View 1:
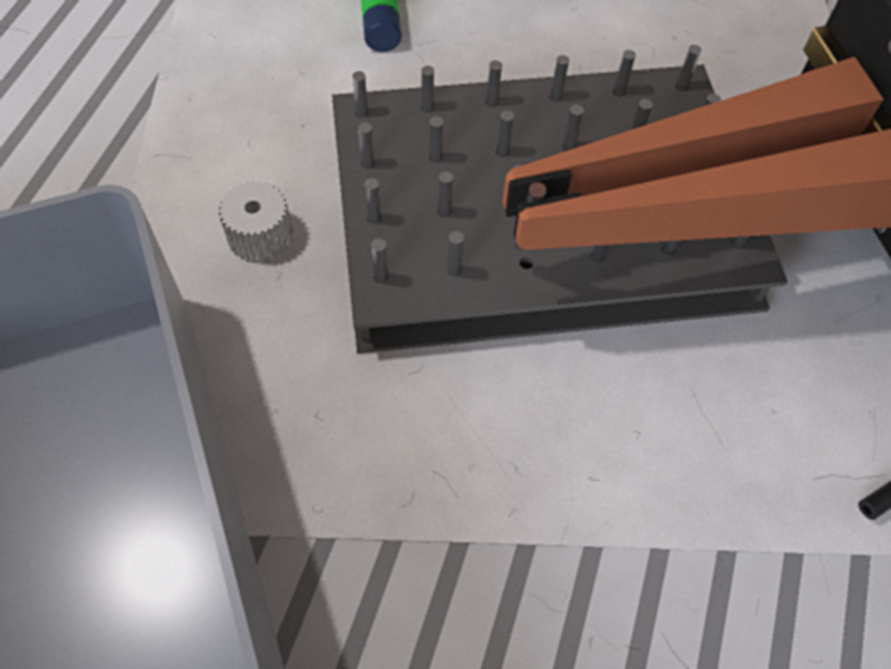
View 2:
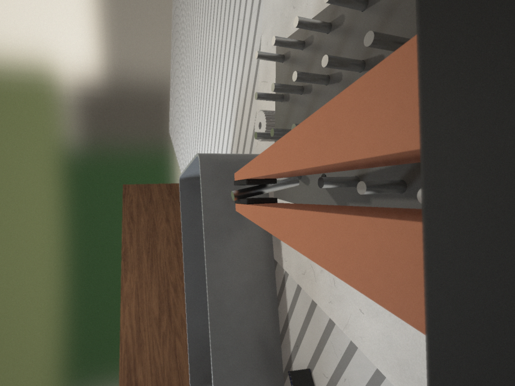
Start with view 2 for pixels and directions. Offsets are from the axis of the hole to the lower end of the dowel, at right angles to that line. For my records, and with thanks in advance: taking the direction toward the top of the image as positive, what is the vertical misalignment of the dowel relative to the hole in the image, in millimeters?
-1.2 mm

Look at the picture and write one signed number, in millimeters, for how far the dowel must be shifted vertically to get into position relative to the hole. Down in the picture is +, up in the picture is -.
-1.2 mm

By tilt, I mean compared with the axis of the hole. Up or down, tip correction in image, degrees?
Down 10°

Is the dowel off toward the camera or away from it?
away

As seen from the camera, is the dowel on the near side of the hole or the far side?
far

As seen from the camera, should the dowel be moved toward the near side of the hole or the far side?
near
